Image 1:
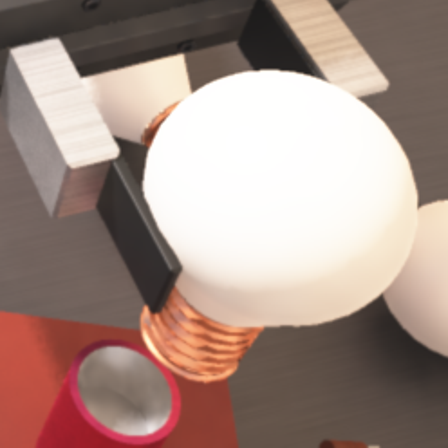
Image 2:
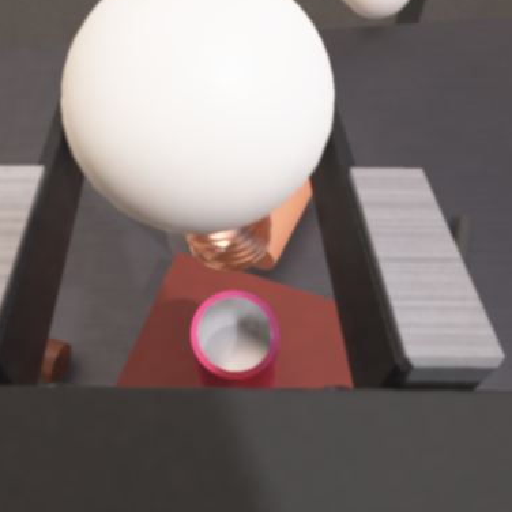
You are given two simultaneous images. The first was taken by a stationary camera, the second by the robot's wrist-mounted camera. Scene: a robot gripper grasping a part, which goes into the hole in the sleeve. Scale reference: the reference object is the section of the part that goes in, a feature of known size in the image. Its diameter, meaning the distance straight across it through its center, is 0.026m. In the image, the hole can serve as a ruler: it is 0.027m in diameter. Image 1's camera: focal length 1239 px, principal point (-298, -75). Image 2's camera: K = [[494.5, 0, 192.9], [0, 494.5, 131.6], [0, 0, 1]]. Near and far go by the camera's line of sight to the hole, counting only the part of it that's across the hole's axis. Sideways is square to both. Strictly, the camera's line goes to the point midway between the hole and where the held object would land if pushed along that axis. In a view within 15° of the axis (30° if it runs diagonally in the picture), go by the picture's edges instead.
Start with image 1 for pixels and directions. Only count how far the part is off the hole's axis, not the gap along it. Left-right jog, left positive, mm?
7.5 mm

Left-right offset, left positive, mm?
-7.5 mm

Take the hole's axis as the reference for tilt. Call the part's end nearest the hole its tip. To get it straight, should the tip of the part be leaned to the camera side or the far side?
Lean it 6° to the far side.

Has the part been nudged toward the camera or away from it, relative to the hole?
Toward it

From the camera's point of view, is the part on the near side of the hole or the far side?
The near side.
